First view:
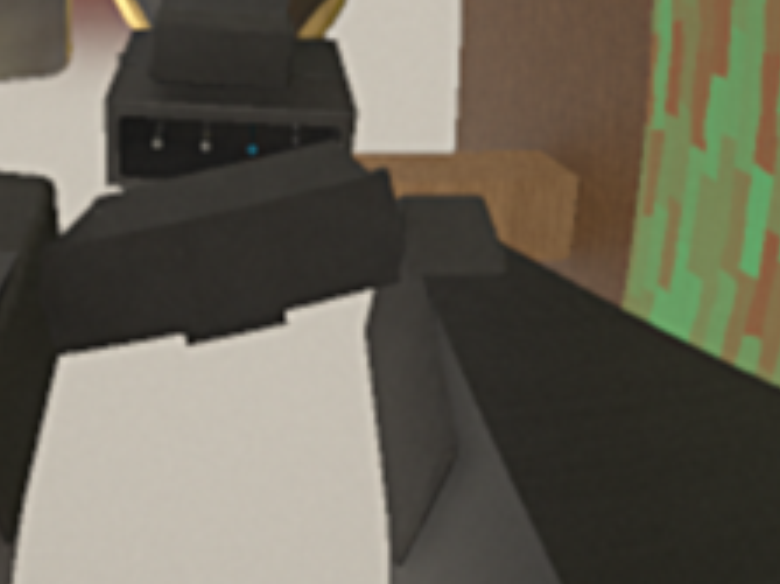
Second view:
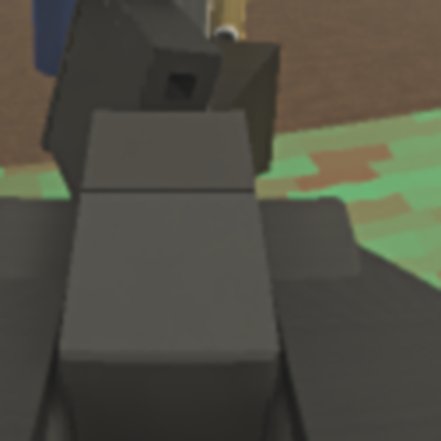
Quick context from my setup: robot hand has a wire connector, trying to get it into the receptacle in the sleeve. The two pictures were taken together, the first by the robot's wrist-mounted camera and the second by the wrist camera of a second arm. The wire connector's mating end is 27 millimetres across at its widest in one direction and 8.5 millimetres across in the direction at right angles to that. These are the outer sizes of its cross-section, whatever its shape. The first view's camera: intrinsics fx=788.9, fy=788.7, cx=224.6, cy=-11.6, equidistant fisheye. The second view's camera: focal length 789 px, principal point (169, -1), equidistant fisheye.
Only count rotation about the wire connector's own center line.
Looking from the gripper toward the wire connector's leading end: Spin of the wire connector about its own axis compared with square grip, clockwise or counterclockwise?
Counterclockwise
